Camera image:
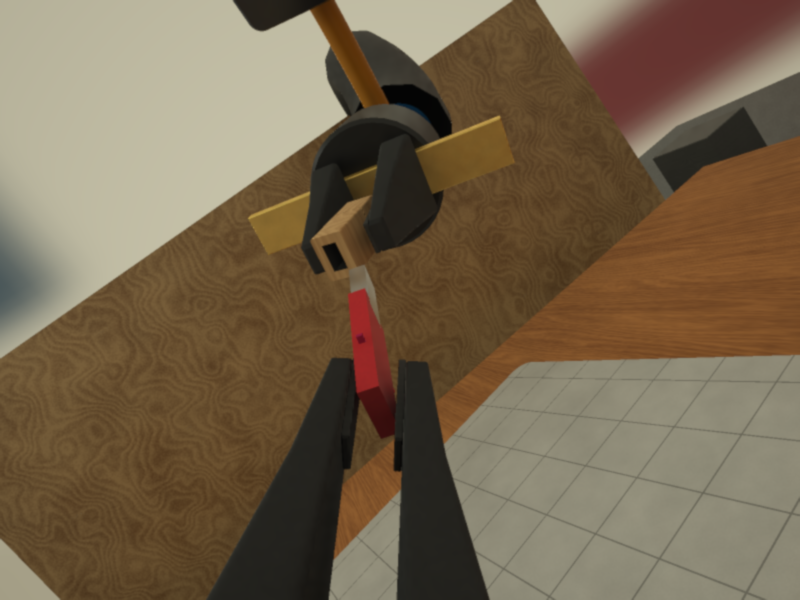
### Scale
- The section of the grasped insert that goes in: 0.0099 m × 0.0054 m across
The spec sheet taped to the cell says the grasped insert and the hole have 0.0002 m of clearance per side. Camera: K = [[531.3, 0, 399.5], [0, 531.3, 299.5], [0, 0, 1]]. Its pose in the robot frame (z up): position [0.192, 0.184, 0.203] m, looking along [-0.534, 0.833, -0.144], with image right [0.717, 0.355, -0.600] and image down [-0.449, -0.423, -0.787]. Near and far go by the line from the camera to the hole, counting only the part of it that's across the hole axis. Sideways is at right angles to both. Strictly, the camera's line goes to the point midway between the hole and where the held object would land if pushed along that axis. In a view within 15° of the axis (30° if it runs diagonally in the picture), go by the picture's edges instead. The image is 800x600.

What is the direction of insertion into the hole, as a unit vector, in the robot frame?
[0.01, 0.99, 0.12]
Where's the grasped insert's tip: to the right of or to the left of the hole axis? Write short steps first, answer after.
Tip at (361, 278), hole at (334, 257)
Gap along the axis ≈ 6.0 mm
Pushed straight in, it lands at (367, 269)
Its miss has a component of 33.8 px right
Scale that way ≈ 2.97 px/mm
Offset = 33.8 / 2.97 = 11.4 mm
=> Right
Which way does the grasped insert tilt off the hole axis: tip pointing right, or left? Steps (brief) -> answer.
Tip at (361, 278)
50 mm back along its center line: (375, 381)
If it were straight, that would be at (294, 374)
The difference has a component of 67.7 px right
At about 3.94 px/mm, that's 67.7 / 3.94 = 17.2 mm
Its tail end leans asin(17.2 / 50) = 20° that way, so its tip points left
=> Left
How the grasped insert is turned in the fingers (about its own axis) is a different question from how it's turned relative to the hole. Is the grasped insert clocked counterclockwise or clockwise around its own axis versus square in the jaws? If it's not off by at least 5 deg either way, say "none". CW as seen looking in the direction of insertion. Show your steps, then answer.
Across its tip, its midline runs from (354, 281) to (368, 276)
Square in the fingers, that would run from (353, 279) to (369, 278)
So it's rolled about 19° counterclockwise
=> Counterclockwise
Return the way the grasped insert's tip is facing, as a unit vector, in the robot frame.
[-0.28, 0.87, 0.39]
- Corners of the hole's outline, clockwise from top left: (321, 246), (335, 242), (348, 268), (334, 271)
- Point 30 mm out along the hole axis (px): (295, 303)
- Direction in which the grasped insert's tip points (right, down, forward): [-0.13, -0.55, 0.82]
